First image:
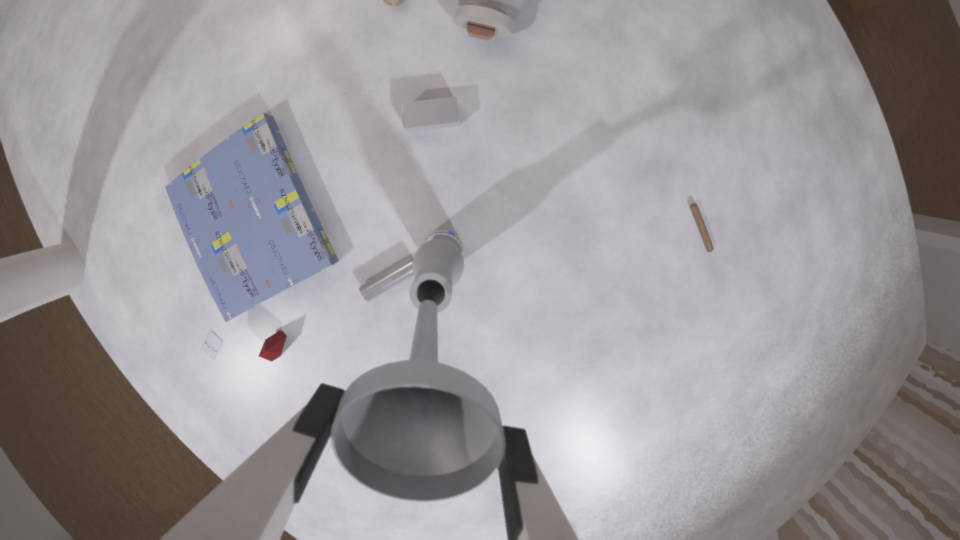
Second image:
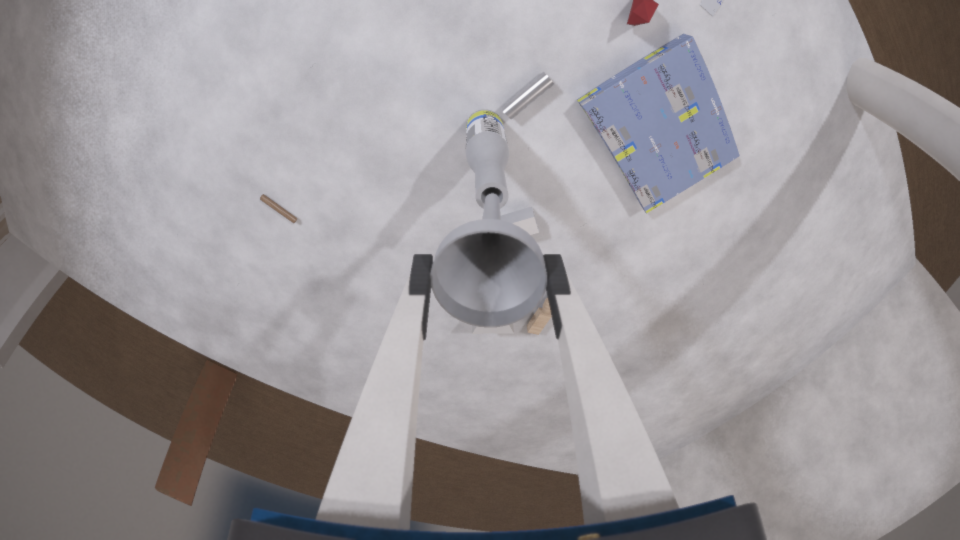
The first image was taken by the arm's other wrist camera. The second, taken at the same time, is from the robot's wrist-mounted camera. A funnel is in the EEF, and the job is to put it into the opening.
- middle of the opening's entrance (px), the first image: [430, 293]
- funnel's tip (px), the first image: [428, 308]
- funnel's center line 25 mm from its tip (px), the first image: [425, 336]
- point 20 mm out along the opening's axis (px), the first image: [427, 305]
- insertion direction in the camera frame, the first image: [-0.02, -0.21, 0.98]
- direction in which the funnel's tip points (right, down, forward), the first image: [-0.06, -0.35, 0.93]
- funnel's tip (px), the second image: [492, 200]
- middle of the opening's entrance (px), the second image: [492, 196]
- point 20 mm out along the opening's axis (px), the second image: [493, 213]
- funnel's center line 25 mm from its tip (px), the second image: [491, 217]
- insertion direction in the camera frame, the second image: [0.00, -0.65, 0.76]
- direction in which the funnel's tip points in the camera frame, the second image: [0.07, -0.54, 0.84]
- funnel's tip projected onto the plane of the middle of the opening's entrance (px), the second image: [491, 191]
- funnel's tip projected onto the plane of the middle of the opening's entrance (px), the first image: [429, 301]
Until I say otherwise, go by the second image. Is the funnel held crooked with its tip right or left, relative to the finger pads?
right
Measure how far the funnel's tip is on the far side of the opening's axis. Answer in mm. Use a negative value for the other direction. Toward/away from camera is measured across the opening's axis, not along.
-4.0
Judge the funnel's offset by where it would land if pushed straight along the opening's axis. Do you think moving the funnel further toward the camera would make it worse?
Yes
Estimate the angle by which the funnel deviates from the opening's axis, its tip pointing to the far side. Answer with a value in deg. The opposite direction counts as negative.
8
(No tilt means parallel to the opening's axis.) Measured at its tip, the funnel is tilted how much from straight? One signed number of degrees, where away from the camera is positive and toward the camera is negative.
+8°
